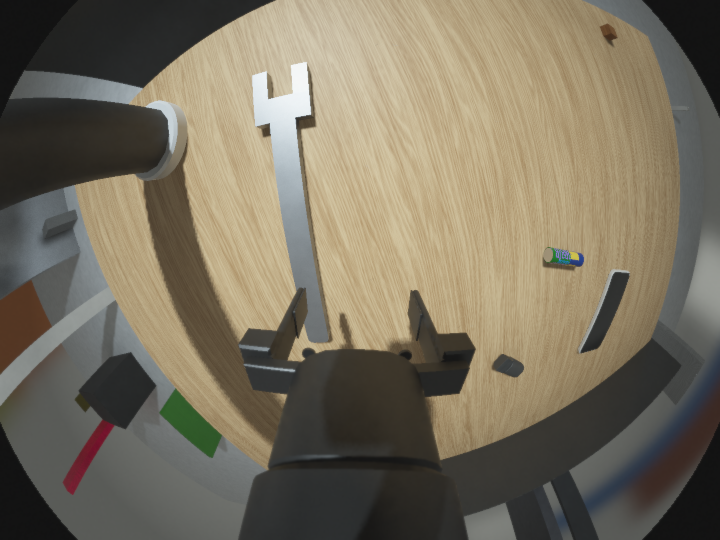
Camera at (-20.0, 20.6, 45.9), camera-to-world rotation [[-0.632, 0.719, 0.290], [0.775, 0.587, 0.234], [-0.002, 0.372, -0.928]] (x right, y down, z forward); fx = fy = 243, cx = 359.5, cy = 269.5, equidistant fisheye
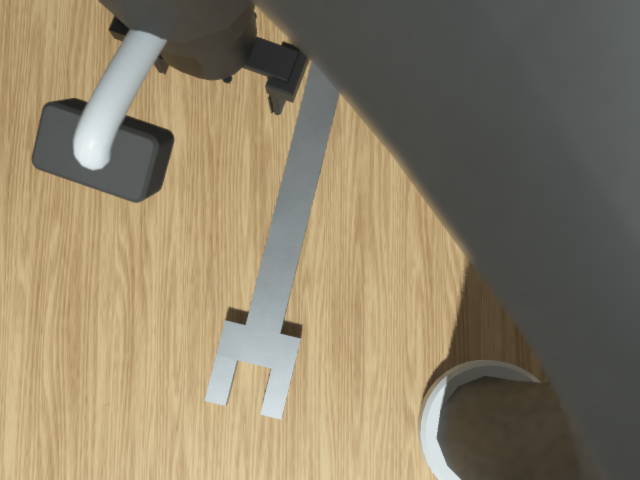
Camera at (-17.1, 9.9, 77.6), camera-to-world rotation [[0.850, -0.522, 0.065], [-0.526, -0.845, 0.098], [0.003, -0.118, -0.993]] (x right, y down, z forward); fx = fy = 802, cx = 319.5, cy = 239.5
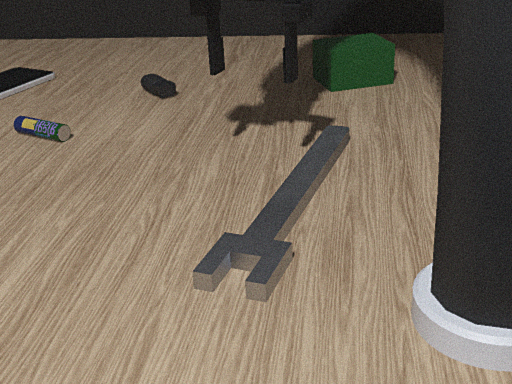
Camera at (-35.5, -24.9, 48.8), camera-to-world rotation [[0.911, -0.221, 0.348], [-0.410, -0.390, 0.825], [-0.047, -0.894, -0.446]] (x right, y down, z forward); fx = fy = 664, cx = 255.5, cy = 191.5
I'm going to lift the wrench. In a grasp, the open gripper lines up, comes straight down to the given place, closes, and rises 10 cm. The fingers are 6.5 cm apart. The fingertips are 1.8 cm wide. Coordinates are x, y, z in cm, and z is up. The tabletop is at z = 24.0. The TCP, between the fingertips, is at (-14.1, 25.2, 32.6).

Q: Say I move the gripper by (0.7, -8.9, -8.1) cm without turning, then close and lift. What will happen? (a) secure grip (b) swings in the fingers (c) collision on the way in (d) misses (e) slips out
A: a

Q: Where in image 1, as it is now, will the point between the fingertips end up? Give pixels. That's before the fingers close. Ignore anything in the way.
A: (278, 206)

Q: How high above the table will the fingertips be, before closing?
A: 0.5 cm

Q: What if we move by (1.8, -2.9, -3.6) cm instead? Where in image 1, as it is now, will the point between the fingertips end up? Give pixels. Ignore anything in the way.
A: (314, 272)

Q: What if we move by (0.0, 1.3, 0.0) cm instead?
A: (373, 312)

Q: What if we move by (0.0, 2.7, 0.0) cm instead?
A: (389, 323)

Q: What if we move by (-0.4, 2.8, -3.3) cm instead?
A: (390, 297)
